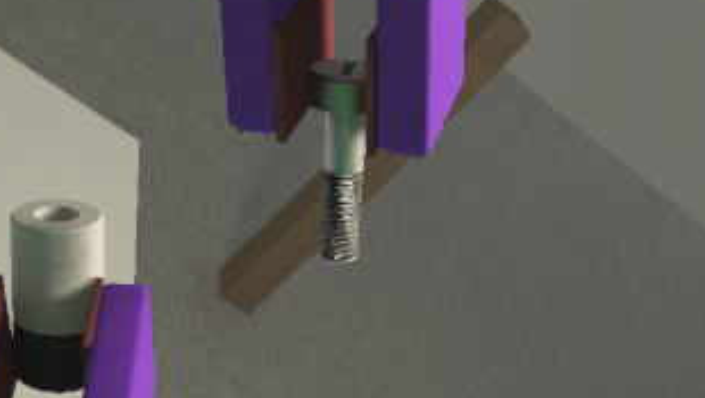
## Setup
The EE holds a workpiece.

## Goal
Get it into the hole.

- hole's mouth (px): (56, 213)
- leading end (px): (338, 255)
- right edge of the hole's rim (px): (79, 215)
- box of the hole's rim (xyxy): [34, 206, 79, 221]
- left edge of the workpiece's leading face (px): (318, 255)
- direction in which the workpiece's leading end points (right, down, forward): [-0.03, 0.98, 0.21]
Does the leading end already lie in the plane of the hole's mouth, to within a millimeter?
yes
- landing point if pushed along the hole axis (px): (338, 260)
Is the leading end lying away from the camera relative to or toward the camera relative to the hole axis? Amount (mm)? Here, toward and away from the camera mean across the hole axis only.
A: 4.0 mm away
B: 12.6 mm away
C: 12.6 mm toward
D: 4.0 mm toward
C
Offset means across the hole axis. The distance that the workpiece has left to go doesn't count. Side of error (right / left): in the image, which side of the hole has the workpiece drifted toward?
Right
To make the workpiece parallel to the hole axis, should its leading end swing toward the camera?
yes
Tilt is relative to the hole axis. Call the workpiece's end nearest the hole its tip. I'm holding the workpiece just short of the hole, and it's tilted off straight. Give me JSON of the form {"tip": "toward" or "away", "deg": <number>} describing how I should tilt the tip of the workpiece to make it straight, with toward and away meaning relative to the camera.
{"tip": "toward", "deg": 3}
